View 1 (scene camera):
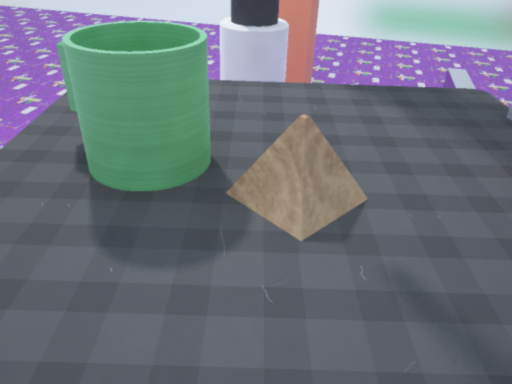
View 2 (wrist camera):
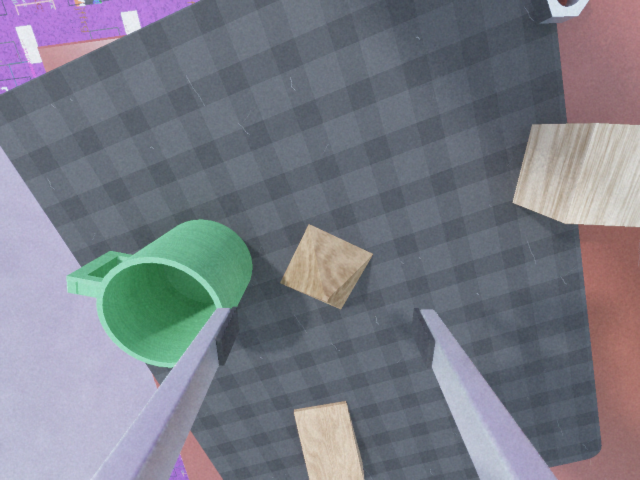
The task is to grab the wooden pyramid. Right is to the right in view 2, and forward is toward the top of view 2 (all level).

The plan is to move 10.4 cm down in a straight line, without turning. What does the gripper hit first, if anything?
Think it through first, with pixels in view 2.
Path of the gripper's tip: (324, 318) to (325, 232)
Height above the table: 13.8 cm to 3.4 cm
Nothing is in the way.
Answer: Nothing
